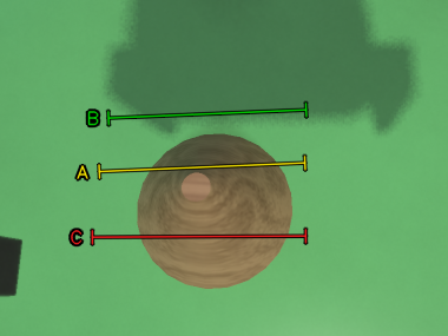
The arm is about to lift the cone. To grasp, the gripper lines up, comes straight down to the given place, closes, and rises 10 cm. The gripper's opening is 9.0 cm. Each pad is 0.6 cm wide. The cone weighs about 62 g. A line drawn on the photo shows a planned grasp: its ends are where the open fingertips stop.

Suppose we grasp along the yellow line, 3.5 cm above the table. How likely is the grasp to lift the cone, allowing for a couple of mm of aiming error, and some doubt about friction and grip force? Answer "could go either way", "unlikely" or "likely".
unlikely
